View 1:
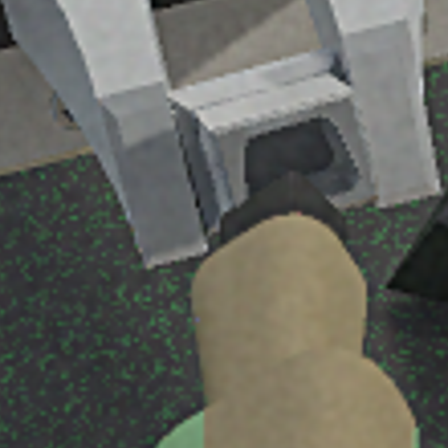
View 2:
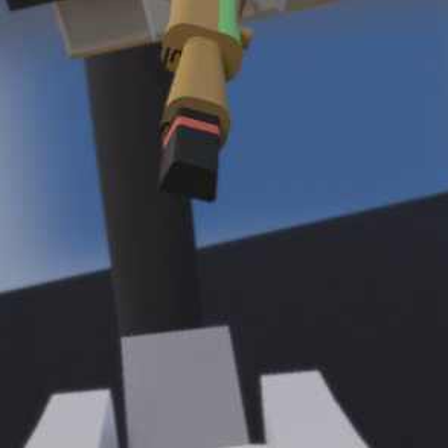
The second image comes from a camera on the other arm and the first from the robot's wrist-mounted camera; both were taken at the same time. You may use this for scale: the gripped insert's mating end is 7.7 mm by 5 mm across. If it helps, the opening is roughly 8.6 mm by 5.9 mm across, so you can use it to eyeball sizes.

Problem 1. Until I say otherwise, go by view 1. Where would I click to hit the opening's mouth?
(296, 164)
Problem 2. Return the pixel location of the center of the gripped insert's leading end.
(277, 223)
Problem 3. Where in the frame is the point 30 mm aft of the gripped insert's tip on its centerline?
(280, 382)
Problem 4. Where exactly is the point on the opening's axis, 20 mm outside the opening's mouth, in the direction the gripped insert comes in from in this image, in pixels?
(328, 195)
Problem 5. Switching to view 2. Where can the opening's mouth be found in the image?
(177, 357)
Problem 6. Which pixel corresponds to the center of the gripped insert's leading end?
(190, 181)
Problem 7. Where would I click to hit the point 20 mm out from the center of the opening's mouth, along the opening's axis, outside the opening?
(162, 238)
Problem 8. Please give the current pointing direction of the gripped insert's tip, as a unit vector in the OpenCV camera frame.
[-0.04, 0.63, -0.78]
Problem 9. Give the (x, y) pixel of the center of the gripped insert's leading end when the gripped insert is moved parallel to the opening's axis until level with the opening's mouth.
(218, 348)
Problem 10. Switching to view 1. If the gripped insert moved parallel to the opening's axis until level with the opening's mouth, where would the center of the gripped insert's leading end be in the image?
(236, 172)
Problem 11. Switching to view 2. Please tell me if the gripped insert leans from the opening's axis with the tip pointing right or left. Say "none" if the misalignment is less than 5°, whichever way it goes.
left
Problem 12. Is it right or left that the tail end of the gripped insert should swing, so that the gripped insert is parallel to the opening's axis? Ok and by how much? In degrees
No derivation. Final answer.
left, 7°
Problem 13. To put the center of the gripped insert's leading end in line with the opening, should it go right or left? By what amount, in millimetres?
left, 4.5 mm
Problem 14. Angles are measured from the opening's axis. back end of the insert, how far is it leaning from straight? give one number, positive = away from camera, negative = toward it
+7°
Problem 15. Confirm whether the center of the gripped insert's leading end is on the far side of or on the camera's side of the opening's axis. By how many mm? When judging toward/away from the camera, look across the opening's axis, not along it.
camera's side, 0.4 mm
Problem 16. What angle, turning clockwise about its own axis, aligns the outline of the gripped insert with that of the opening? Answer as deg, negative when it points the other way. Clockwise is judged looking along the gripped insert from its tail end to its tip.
19
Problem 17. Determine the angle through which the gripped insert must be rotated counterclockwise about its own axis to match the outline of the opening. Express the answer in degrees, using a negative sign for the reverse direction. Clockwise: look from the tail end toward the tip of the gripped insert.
-19
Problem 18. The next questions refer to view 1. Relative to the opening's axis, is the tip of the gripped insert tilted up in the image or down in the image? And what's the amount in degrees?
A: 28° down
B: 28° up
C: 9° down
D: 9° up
D
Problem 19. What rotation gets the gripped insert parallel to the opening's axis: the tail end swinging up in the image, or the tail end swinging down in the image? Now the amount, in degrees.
up, 9°
